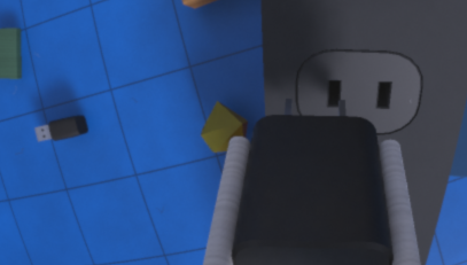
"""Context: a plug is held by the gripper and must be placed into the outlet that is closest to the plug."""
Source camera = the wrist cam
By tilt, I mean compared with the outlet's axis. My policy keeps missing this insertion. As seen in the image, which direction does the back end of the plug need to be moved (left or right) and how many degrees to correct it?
Left, 2 degrees

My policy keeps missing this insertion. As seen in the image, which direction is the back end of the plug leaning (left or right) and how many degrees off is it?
Right, 2 degrees

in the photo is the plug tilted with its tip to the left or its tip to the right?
left

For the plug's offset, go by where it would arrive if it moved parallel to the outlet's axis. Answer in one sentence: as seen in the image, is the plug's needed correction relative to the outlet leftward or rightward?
Its needed correction is rightward.

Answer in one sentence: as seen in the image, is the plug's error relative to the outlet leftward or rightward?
Its error is leftward.

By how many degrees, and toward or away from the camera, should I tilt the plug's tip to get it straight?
2 degrees, away from the camera.

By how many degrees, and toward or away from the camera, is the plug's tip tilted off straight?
2 degrees, toward the camera.

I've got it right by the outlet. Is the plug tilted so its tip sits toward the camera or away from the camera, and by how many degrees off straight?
Tip toward the camera, 2°
